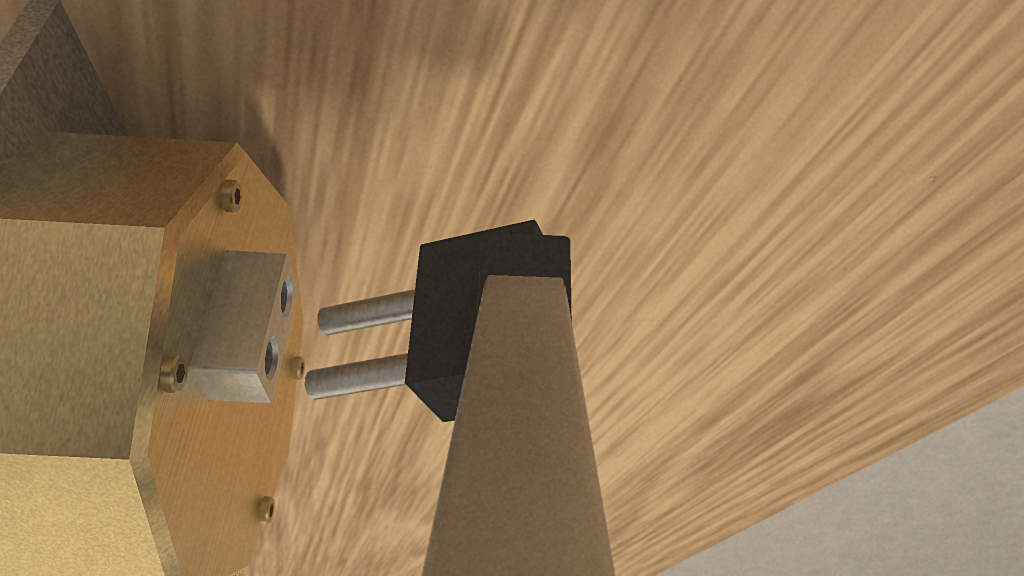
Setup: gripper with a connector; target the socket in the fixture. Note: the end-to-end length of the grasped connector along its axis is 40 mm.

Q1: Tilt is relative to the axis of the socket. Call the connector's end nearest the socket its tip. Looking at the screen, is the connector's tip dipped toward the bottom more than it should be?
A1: Yes

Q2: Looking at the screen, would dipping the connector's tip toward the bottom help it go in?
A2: No

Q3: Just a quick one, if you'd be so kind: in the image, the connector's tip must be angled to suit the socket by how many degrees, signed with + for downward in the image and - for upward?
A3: -12°

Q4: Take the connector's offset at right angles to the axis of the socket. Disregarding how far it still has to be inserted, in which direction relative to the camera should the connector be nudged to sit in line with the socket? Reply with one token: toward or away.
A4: away

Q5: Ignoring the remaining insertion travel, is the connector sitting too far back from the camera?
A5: No.

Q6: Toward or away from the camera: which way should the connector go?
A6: Away from the camera

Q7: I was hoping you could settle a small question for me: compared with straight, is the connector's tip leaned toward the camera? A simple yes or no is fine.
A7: No

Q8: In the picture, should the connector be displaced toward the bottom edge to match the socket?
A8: No

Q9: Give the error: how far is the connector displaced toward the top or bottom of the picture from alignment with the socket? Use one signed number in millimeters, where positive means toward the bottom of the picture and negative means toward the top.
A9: +3.8 mm
